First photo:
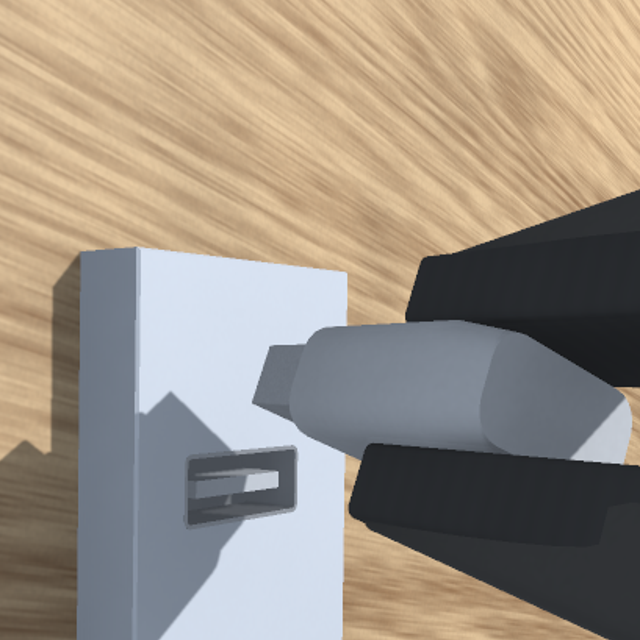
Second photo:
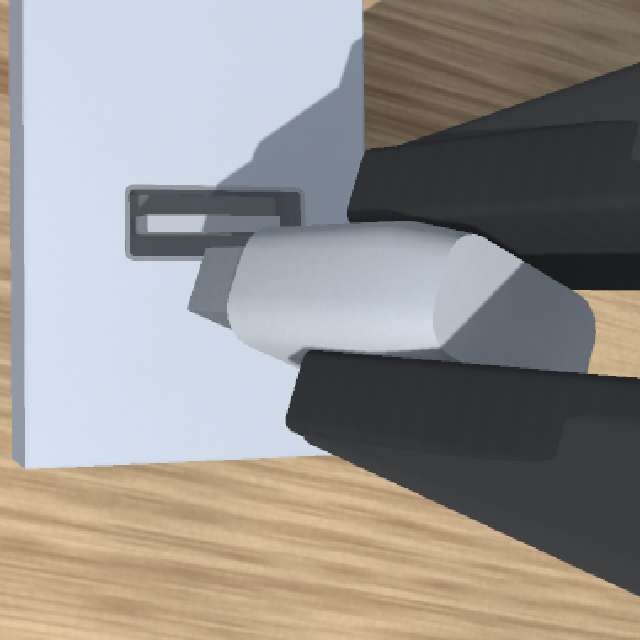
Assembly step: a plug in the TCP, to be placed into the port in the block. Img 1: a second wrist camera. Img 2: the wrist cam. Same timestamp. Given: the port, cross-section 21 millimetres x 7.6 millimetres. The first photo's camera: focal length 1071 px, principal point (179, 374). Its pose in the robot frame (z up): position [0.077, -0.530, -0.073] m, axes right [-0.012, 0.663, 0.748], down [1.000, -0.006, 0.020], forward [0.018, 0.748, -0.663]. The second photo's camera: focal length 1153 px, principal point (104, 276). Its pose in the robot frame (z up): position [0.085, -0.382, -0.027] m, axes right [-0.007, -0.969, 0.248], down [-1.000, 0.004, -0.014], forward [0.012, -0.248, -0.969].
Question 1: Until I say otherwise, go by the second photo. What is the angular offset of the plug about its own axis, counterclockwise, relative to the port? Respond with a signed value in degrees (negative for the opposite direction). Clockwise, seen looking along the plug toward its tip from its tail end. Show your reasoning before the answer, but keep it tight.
Across its tip, its midline runs from (258, 343) to (277, 282)
Matched to the port, that would run from (267, 345) to (267, 280)
So it's rolled about 21° clockwise
Final answer: -21
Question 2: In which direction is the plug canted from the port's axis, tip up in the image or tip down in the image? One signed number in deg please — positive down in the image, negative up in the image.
-2
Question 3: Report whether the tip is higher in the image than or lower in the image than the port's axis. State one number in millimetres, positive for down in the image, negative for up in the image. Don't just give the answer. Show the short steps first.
Tip at (267, 312), port at (216, 223)
Gap along the axis ≈ 12.5 mm
Pushed straight in, it lands at (226, 310)
Its miss has a component of 87.9 px down in the image
Scale that way ≈ 8.66 px/mm
Offset = 87.9 / 8.66 = 10.2 mm
Final answer: +10.2
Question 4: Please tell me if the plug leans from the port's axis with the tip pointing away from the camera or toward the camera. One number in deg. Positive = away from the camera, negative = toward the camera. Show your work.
Tip at (267, 312)
30 mm back along its center line: (500, 323)
If it were straight, that would be at (412, 319)
The difference has a component of 96.2 px away from the camera
At about 10.99 px/mm, that's 96.2 / 10.99 = 8.8 mm
Its tail end leans asin(8.8 / 30) = 17° that way, so its tip points toward the camera
Final answer: -17
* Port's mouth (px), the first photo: (244, 485)
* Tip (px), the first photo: (327, 406)
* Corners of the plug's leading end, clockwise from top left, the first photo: (268, 344), (397, 409), (382, 463), (250, 403)
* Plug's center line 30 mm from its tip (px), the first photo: (543, 416)
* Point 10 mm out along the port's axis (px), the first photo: (312, 492)
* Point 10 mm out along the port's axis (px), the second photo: (248, 217)
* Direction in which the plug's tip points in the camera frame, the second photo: [-0.52, 0.00, 0.85]
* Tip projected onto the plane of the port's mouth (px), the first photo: (240, 402)
